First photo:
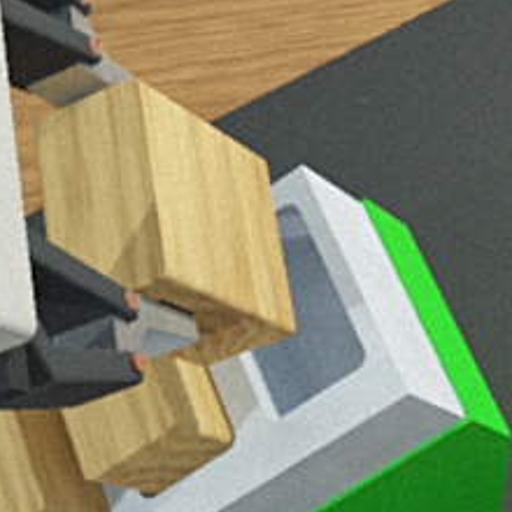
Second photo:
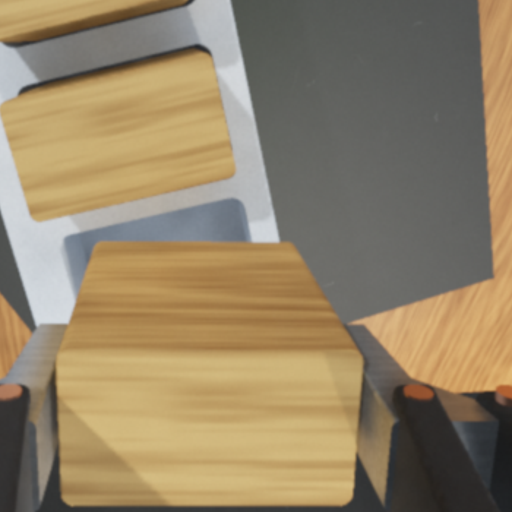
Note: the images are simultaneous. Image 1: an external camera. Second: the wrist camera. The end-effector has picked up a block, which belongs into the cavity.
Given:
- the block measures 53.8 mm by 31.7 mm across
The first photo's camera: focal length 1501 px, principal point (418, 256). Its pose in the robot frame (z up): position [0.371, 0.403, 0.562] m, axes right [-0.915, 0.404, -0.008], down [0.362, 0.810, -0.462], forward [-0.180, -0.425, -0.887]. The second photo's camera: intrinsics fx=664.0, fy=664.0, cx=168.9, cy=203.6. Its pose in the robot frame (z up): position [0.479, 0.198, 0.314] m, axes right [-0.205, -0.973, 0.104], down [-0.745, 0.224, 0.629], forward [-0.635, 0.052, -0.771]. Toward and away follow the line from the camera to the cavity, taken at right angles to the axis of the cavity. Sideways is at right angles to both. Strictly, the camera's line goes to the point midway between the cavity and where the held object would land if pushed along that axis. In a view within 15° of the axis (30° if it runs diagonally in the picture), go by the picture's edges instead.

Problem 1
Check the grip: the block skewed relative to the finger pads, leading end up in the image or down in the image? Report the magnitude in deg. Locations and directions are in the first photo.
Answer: 0 degrees

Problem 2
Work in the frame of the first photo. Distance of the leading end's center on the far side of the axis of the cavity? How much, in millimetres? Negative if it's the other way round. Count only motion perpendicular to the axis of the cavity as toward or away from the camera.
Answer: 6.6

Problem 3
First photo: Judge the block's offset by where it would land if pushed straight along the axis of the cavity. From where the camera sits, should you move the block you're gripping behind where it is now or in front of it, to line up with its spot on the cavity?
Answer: In front

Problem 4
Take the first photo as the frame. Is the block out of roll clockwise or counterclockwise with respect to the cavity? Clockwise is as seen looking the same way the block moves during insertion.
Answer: Clockwise

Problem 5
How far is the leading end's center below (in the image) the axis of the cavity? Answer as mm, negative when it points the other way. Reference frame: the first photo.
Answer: -5.8

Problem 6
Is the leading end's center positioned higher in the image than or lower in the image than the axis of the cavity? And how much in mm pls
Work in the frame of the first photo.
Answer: Higher, 5.8 mm
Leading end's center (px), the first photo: (231, 261)
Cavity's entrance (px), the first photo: (282, 309)
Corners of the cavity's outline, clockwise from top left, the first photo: (200, 261), (294, 198), (370, 361), (269, 425)
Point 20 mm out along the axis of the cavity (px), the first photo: (247, 293)
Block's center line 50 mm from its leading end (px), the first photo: (128, 210)
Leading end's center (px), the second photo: (194, 297)
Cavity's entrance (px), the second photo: (162, 270)
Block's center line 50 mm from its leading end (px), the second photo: (204, 393)
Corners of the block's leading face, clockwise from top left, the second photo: (93, 241), (296, 241), (290, 350), (96, 350)
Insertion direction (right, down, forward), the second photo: [0.00, -0.25, 0.97]
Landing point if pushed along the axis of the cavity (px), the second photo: (190, 267)
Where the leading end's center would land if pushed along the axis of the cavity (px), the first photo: (273, 283)

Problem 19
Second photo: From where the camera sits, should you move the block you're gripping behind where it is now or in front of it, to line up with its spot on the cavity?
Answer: Behind

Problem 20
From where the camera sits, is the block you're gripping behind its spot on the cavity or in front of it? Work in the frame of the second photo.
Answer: In front
